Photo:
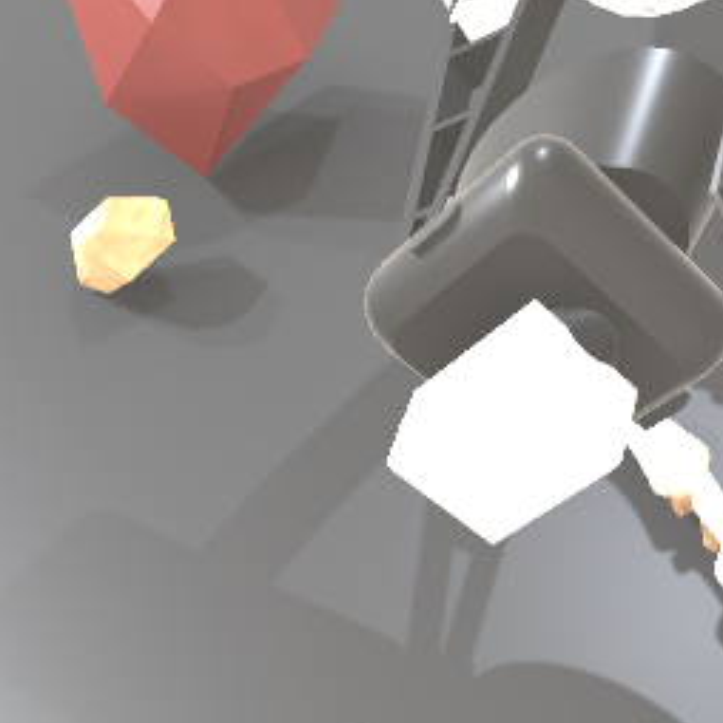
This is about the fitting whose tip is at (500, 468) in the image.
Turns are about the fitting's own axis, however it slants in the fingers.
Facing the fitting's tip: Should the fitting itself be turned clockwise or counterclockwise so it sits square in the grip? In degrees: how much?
15 deg clockwise
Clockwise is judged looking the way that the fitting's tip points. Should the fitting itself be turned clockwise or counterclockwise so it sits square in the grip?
Counterclockwise
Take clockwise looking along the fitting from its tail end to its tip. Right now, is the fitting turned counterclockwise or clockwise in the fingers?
Clockwise
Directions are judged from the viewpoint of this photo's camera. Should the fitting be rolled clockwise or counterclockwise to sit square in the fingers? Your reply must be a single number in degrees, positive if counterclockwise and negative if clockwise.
-15
